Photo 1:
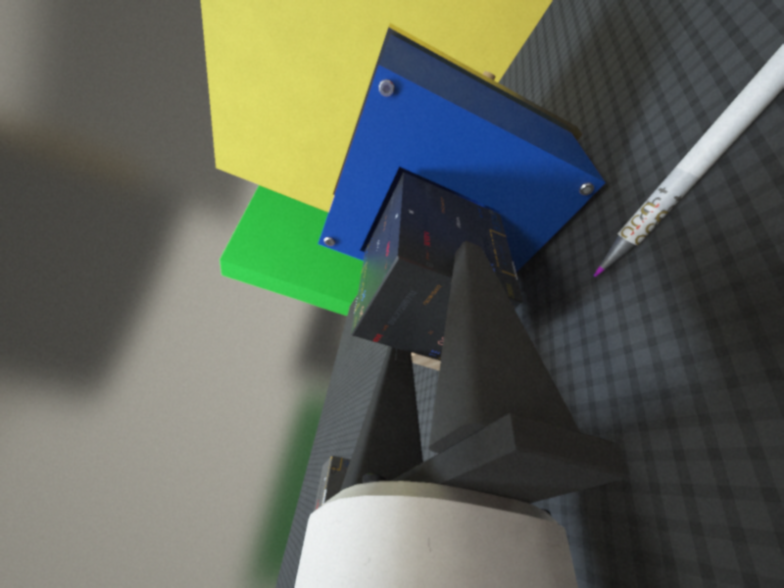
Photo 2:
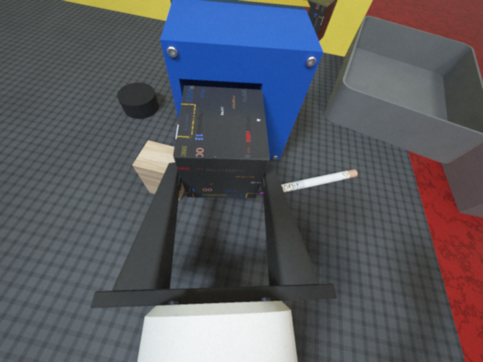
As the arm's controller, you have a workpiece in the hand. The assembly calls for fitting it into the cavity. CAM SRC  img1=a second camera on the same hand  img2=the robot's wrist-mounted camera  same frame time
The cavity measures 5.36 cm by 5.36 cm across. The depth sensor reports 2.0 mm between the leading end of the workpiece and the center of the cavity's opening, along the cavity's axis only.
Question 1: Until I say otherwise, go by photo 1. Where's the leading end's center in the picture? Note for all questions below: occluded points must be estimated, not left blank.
(428, 233)

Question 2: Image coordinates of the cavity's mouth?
(425, 232)

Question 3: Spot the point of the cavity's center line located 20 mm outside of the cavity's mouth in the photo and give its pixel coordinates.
(425, 258)

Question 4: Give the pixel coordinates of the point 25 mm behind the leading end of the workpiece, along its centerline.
(428, 267)

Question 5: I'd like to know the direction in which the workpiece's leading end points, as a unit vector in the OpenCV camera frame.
[0.06, -0.74, 0.67]

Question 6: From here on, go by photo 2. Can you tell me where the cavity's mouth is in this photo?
(221, 113)

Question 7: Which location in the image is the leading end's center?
(223, 116)

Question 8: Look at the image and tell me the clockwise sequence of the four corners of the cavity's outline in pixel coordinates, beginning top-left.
(178, 78), (262, 83), (252, 138), (189, 136)

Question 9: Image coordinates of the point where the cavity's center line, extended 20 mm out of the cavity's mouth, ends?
(220, 133)

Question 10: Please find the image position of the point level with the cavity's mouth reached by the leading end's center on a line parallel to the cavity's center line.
(223, 114)

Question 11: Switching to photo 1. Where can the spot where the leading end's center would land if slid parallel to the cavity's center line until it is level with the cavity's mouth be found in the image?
(428, 231)

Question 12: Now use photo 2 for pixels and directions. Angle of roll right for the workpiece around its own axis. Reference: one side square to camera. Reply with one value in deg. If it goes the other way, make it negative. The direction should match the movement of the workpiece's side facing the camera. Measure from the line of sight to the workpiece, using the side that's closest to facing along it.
0

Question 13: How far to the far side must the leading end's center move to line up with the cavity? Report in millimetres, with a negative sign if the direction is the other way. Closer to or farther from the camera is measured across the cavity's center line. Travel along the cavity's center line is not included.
-0.7

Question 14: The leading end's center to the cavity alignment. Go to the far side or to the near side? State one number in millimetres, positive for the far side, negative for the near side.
-0.7

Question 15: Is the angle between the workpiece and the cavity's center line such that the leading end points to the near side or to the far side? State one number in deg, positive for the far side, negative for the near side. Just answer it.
-1
